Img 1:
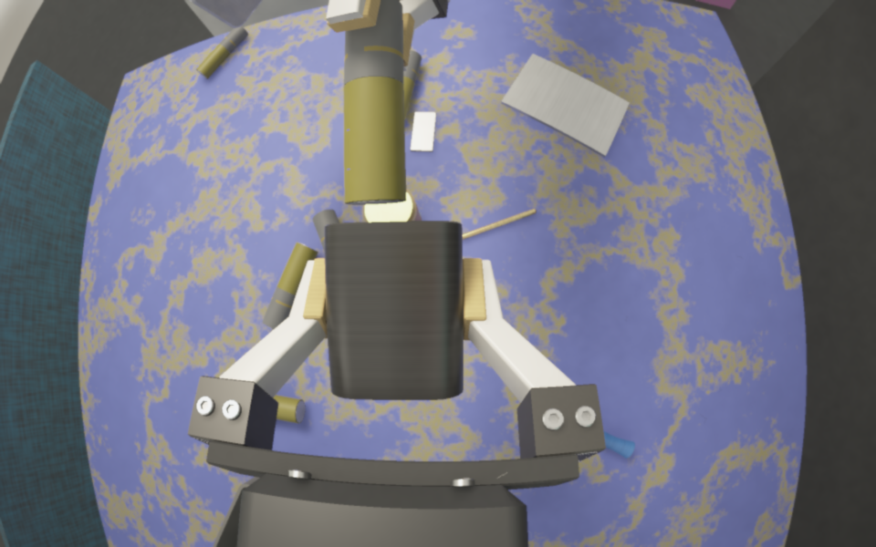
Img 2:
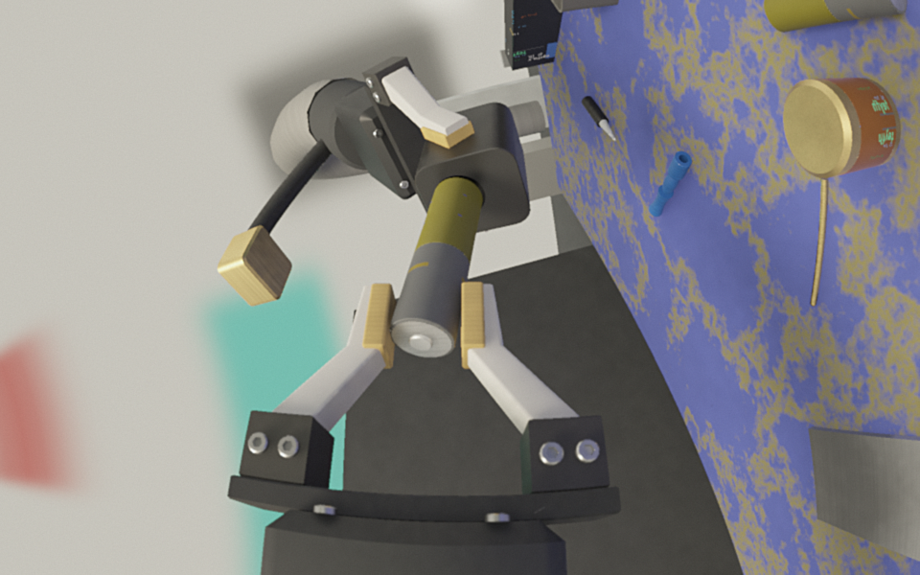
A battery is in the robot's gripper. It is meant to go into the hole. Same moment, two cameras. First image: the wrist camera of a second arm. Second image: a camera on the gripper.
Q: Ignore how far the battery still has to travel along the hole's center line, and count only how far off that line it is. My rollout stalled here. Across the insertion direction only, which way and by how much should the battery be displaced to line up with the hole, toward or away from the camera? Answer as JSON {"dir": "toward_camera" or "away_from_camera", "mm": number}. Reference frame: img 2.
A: {"dir": "away_from_camera", "mm": 4.6}

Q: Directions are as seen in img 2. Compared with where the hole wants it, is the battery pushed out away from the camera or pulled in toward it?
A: Pulled in

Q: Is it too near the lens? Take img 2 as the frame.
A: Yes

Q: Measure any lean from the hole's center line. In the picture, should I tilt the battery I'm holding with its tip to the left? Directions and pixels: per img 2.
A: Yes

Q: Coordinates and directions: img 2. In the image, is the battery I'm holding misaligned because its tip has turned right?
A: Yes
